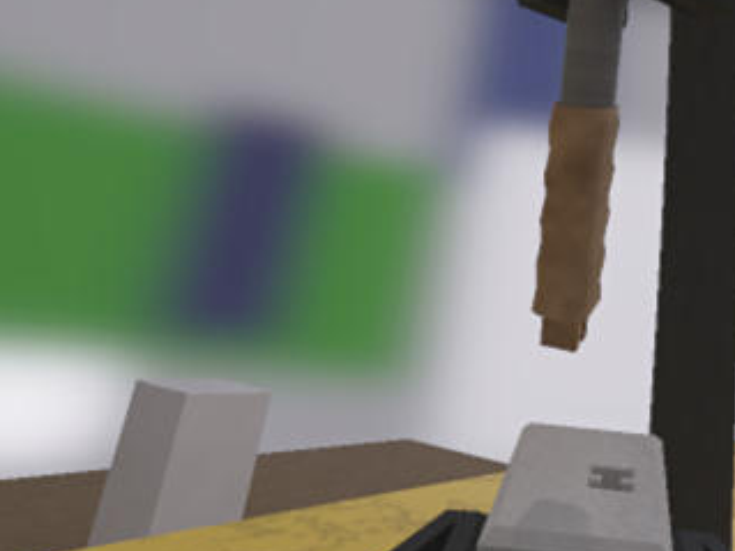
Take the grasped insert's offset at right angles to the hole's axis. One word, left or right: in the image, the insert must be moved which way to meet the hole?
right
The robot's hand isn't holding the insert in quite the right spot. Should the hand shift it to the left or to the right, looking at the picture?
It should shift it to the right.
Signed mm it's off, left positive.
7 mm
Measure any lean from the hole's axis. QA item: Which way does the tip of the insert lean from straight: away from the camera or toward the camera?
The tip leans 9° away from the camera.
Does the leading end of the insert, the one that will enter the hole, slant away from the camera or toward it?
away
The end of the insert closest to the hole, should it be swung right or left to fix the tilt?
It should be swung right.
